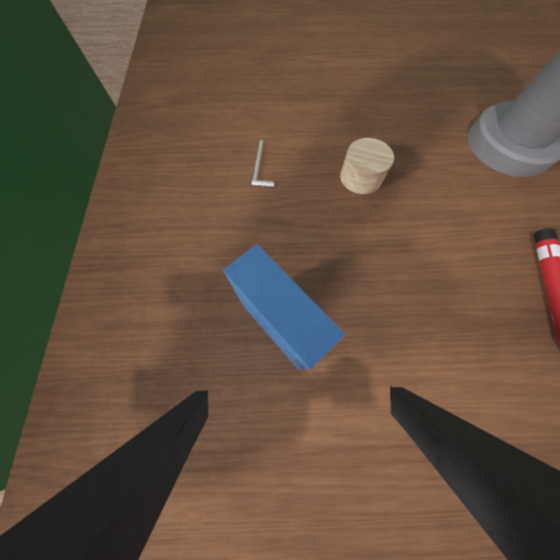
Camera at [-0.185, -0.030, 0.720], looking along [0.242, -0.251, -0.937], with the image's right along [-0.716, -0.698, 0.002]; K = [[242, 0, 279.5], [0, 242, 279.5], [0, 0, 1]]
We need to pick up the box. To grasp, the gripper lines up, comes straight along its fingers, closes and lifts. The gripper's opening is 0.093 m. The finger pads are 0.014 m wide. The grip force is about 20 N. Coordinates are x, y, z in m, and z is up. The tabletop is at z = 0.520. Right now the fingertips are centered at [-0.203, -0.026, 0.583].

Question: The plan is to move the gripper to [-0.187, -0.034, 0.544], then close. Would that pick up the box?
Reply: No

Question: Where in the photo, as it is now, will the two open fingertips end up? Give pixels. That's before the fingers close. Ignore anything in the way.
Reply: [218, 369] and [353, 366]

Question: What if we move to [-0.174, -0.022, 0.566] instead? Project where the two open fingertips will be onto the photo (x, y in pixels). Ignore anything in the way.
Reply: [179, 367] and [333, 364]

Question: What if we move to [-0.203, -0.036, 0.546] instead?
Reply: [234, 384] and [374, 382]

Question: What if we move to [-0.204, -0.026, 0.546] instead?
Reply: [225, 397] and [367, 394]

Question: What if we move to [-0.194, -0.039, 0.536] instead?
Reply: [232, 370] and [361, 368]
